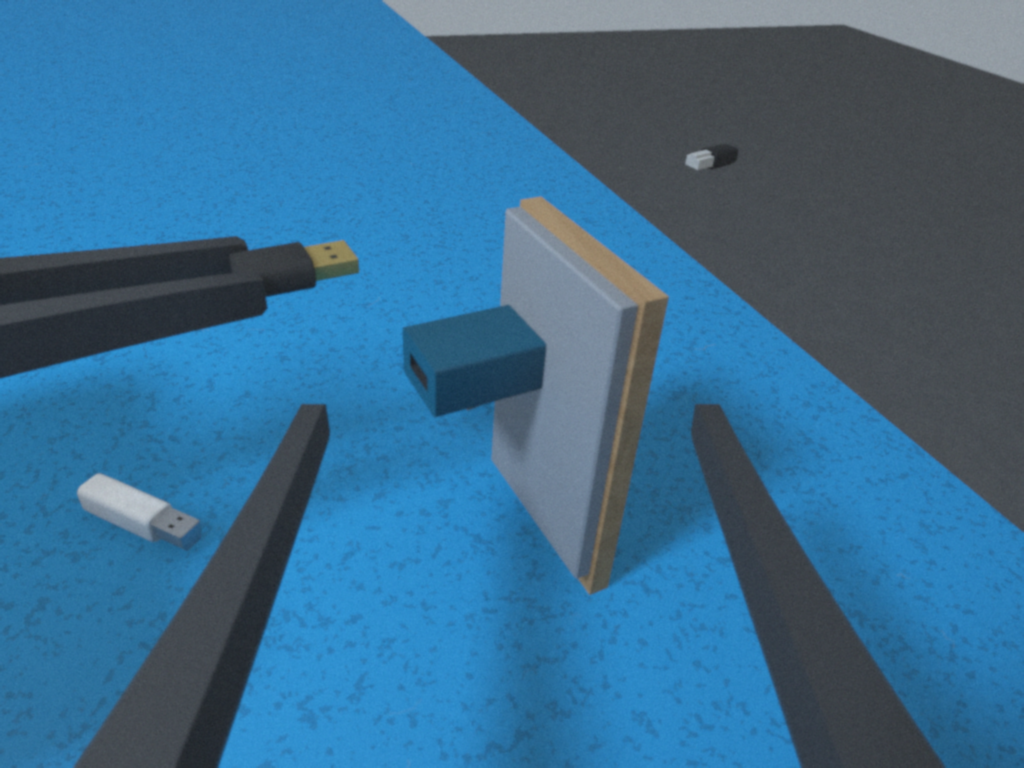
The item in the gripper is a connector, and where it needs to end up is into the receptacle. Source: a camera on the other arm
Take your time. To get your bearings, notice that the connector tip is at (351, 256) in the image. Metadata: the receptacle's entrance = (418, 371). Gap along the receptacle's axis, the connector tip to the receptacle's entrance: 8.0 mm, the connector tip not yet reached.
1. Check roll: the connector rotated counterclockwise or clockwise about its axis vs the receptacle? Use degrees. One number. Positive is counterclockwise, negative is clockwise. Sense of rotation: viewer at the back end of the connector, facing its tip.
0
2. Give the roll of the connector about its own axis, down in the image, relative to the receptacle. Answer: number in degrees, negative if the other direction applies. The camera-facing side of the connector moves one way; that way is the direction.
0
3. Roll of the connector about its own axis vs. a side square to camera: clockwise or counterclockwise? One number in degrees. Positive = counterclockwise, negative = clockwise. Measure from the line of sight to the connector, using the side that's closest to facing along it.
-28
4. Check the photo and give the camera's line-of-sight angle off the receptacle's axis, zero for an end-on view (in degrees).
73°
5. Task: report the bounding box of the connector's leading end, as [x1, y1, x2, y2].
[344, 239, 359, 273]
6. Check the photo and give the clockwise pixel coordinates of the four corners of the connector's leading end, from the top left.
(344, 239), (358, 258), (359, 273), (345, 254)
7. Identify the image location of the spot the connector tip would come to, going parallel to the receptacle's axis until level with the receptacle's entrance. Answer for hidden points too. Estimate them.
(380, 251)
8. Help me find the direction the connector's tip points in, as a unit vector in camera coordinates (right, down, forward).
[0.88, -0.24, 0.41]
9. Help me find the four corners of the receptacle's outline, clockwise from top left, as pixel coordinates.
(409, 351), (427, 376), (427, 392), (410, 366)
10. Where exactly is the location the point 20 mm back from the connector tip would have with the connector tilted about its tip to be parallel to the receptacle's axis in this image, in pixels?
(277, 269)
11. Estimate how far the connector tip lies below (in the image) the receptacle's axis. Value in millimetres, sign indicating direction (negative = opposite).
-33.8
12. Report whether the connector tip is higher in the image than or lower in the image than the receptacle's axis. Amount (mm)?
higher, 33.8 mm
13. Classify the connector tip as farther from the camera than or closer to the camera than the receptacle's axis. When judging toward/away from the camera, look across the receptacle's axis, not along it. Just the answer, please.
farther
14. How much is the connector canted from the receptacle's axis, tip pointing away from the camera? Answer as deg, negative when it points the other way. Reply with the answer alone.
1
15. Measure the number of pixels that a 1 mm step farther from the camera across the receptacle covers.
1.1
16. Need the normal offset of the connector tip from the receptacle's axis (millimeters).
35.4 mm
